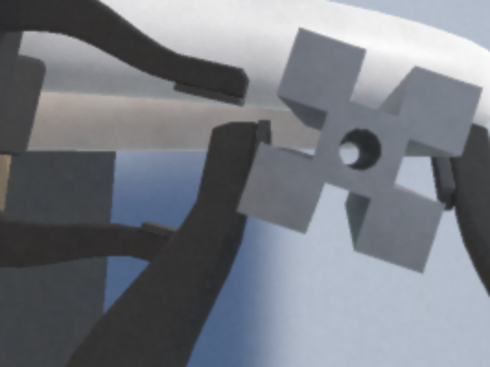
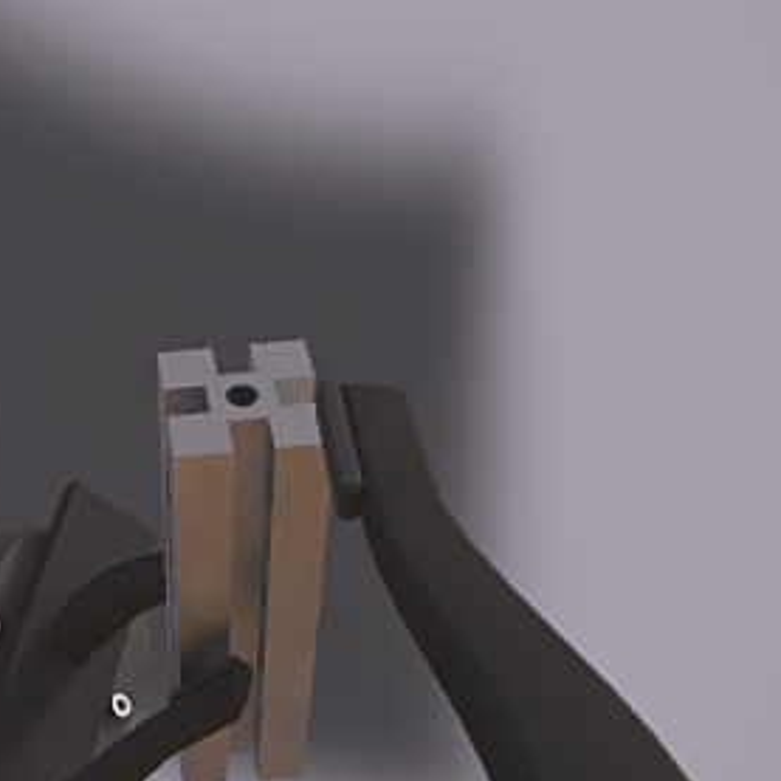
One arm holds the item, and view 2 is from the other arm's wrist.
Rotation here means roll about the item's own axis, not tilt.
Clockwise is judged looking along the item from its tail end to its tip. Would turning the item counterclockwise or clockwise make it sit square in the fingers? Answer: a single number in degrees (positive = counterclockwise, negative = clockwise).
+18.4
